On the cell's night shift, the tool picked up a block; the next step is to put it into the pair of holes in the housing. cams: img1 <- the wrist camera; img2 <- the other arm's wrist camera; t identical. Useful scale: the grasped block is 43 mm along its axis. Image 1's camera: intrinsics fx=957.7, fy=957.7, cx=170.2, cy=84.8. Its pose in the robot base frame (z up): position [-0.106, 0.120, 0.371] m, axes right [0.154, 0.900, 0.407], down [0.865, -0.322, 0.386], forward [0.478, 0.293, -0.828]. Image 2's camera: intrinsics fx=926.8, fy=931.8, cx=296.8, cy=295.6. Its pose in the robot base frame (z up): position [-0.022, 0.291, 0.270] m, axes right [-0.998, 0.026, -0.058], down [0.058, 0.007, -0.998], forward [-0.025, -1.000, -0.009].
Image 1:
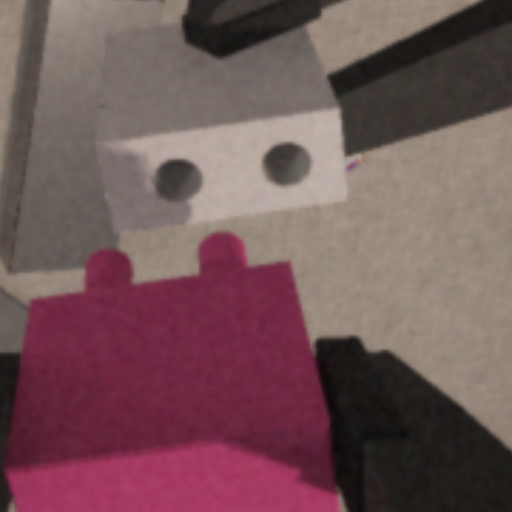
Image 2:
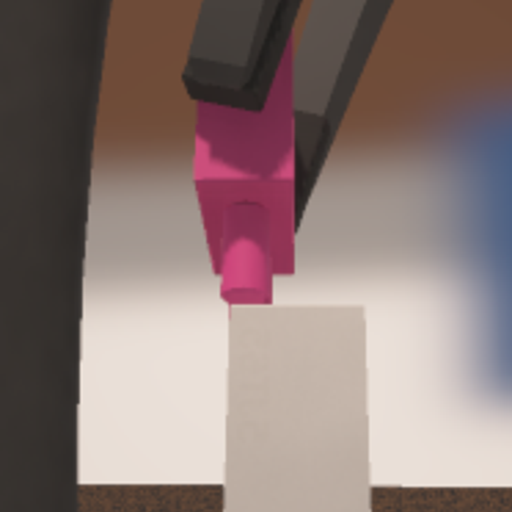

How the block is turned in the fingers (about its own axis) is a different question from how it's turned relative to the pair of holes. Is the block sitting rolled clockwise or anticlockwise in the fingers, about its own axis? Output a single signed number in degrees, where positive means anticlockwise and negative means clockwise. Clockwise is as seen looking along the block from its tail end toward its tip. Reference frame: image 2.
7

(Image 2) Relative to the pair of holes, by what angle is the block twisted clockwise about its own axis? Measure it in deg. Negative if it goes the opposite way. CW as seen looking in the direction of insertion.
0

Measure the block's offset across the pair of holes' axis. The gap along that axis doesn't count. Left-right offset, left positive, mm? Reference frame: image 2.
7 mm

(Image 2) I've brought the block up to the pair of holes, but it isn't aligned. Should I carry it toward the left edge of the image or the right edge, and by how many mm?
The right edge, 7 mm

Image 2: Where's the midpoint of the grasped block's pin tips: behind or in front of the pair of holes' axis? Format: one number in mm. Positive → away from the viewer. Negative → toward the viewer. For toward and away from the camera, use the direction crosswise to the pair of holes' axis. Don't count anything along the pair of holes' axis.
12

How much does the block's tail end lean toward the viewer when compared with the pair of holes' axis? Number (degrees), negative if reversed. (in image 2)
0
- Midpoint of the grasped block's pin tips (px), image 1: [165, 257]
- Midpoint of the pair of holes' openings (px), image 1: [231, 173]
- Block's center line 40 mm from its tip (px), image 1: [174, 476]
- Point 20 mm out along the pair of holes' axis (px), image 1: [244, 250]
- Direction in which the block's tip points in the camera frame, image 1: [-0.03, -0.42, 0.91]
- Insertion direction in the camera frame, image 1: [-0.02, -0.42, 0.91]
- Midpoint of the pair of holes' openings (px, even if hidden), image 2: [296, 350]
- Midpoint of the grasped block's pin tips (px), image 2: [247, 320]
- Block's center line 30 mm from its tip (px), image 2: [250, 144]
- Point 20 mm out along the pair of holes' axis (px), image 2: [296, 216]
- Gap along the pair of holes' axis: 9 mm
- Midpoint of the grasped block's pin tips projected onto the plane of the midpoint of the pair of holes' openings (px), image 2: [246, 375]
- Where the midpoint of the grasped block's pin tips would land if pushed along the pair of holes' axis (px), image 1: [164, 224]
